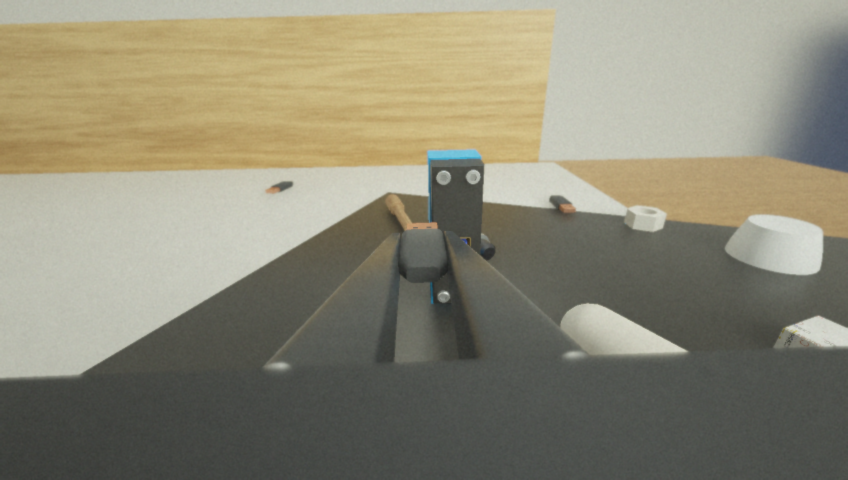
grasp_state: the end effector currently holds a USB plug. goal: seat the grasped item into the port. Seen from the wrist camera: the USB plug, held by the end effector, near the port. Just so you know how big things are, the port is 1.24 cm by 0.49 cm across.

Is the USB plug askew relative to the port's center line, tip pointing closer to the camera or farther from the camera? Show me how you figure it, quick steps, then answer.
Tip at (422, 228)
30 mm back along its center line: (422, 258)
If it were straight, that would be at (423, 263)
The difference has a component of 5.1 px closer to the camera
At about 2.72 px/mm, that's 5.1 / 2.72 = 1.9 mm
Its tail end leans asin(1.9 / 30) = 4° that way, so its tip points farther from the camera
Final answer: Farther
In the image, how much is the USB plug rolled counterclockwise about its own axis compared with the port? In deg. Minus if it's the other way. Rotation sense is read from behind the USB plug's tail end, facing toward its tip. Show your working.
Across its tip, its midline runs from (407, 228) to (436, 227)
Matched to the port, that would run from (407, 228) to (436, 227)
So it's rolled about 0°
Final answer: 0
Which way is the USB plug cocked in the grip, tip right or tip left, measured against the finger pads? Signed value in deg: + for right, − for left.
0
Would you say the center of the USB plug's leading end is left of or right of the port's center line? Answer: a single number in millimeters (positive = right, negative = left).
-14.7
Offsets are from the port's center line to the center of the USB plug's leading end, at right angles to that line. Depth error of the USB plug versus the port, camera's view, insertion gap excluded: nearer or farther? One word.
nearer
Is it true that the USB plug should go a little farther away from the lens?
Yes
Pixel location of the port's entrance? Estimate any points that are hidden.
(457, 242)
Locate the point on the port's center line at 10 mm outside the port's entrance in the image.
(460, 251)
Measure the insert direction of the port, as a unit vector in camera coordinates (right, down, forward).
[-0.02, -0.41, 0.91]
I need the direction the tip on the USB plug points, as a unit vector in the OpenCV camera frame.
[-0.01, -0.36, 0.93]
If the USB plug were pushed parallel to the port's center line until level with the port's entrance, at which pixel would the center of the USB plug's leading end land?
(421, 205)
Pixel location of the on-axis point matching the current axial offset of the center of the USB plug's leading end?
(465, 271)
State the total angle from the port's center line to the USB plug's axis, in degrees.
4
